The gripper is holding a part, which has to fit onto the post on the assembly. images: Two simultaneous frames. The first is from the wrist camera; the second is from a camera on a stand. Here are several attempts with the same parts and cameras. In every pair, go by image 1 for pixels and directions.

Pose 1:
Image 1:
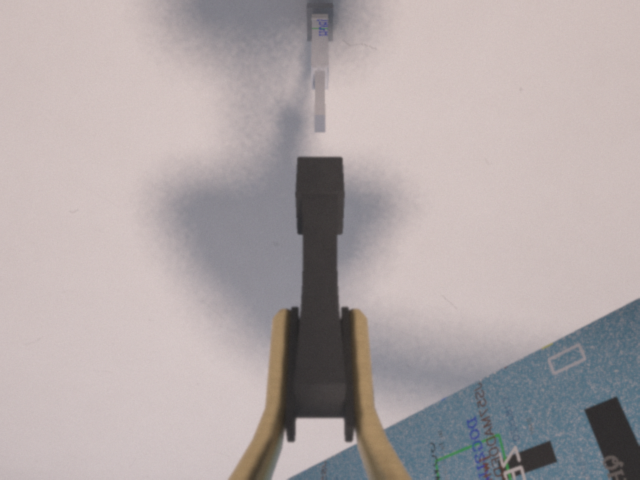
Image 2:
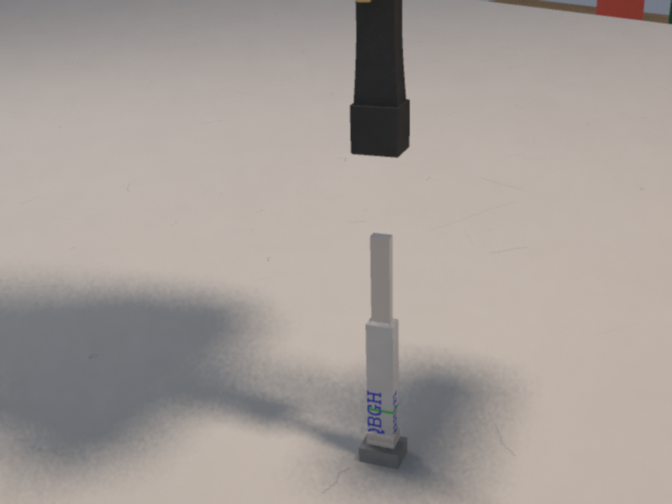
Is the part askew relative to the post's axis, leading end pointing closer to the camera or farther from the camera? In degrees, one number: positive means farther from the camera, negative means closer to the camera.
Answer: 0
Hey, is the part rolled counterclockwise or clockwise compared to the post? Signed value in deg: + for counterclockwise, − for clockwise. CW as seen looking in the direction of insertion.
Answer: 0
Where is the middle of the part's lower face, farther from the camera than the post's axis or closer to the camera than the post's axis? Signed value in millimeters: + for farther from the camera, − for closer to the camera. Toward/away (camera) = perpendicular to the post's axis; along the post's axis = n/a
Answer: 0.0
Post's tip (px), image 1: (320, 123)
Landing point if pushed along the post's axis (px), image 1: (320, 123)

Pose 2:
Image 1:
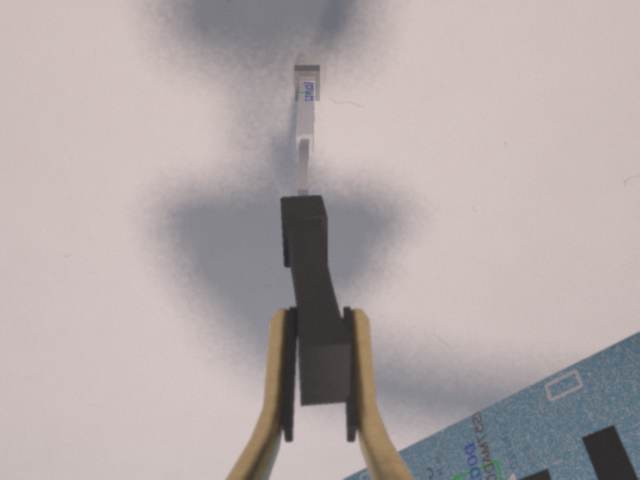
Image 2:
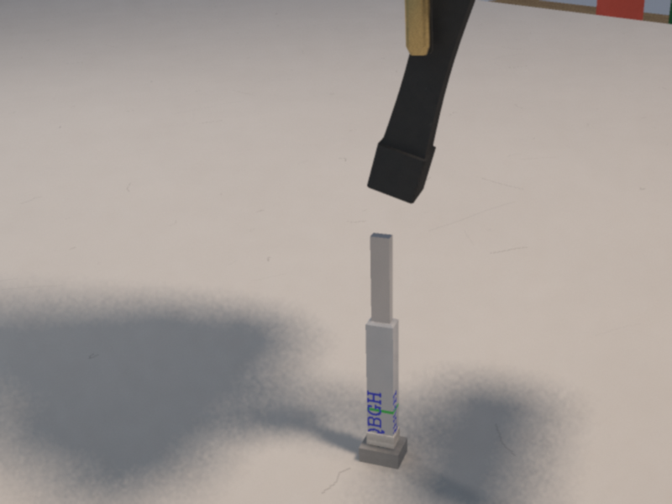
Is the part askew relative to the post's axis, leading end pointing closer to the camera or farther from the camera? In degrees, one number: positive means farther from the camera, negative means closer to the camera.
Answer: 17
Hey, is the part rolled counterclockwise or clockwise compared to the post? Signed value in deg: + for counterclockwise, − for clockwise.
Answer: 0
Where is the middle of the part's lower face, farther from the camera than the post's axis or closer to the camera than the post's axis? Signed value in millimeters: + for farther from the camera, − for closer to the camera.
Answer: -3.9
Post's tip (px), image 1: (302, 196)
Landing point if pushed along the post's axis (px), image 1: (303, 185)

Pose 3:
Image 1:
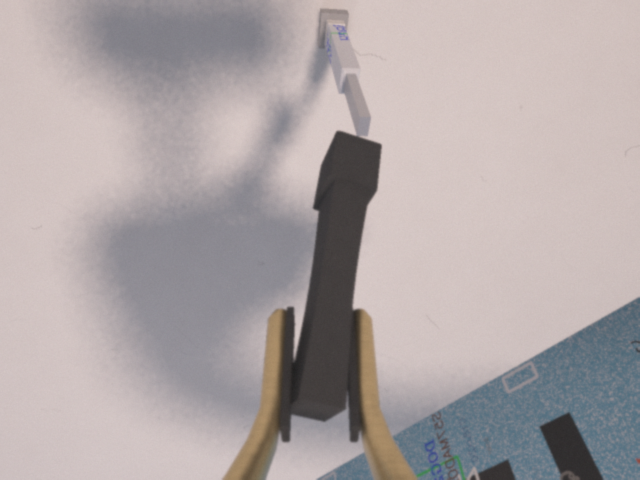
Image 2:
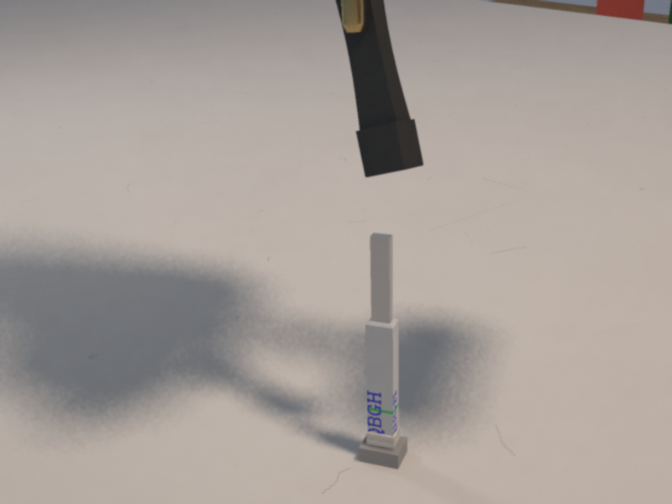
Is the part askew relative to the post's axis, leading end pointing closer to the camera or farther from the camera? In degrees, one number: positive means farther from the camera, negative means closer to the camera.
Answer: -10
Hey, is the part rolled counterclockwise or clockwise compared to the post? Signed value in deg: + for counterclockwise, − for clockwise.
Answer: -12
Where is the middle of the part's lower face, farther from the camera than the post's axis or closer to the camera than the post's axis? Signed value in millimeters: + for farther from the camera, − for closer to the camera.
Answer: -3.9
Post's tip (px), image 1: (363, 126)
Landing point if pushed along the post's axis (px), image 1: (341, 119)

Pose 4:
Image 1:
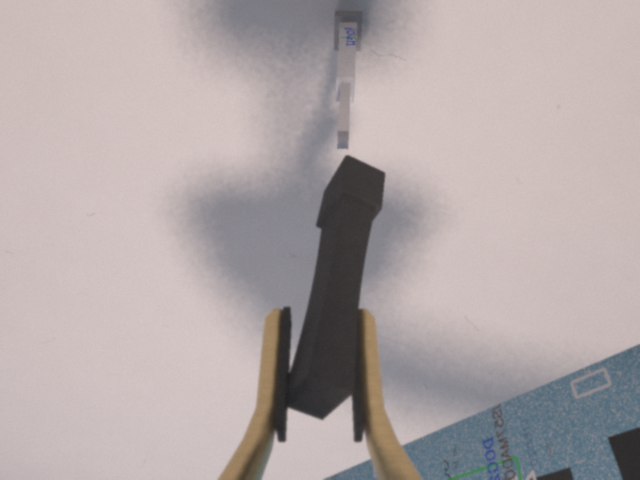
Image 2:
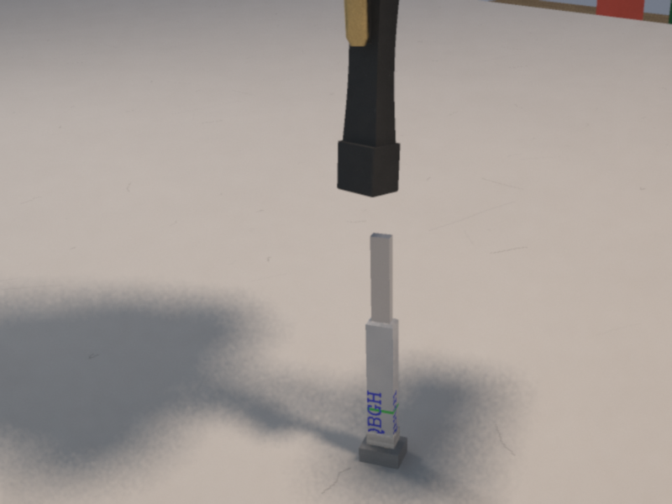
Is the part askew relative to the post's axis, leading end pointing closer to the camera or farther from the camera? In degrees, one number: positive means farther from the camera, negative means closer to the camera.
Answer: 1
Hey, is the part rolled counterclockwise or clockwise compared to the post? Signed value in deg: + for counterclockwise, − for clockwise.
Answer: -24
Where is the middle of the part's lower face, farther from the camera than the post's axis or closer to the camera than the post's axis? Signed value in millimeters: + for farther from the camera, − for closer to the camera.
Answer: 2.6
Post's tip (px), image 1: (343, 140)
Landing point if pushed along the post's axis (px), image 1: (354, 149)

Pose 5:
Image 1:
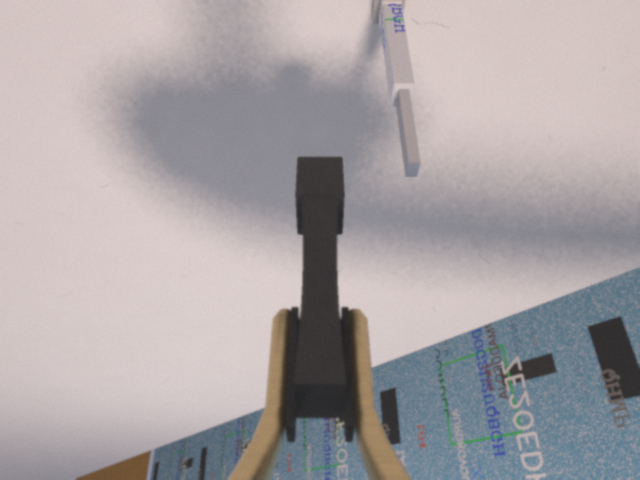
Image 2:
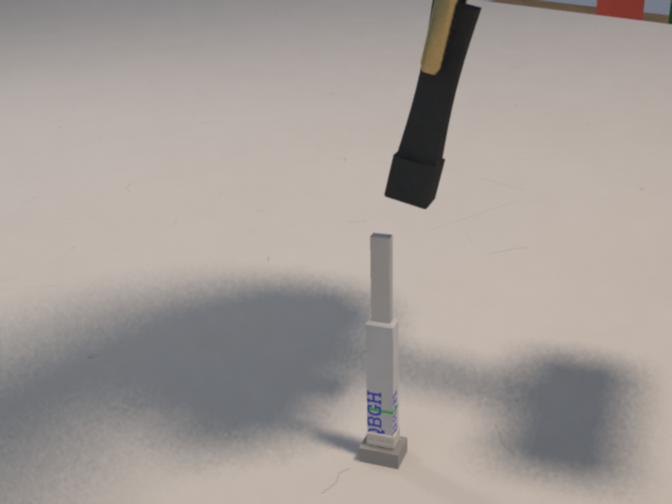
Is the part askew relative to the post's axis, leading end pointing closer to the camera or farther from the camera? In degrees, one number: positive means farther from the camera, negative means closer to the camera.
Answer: 13
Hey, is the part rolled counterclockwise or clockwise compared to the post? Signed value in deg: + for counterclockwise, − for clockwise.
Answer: 0
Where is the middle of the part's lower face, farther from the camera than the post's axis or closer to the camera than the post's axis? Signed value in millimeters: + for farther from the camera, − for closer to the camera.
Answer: -4.2
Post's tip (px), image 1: (412, 170)
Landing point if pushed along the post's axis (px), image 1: (319, 167)

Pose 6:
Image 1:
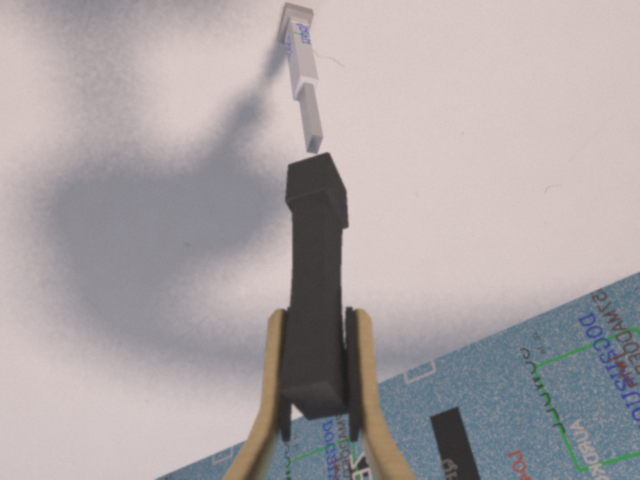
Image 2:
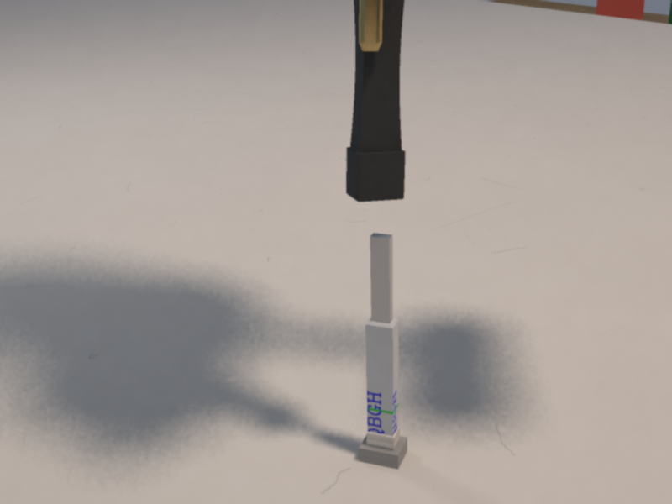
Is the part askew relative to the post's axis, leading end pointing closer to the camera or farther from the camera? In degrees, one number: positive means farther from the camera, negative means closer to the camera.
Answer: 2
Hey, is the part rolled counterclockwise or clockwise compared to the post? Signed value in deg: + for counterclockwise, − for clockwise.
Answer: 38
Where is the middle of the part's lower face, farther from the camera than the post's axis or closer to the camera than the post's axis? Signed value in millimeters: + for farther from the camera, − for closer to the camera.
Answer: 1.5
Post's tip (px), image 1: (314, 144)
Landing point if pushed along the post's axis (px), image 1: (313, 150)
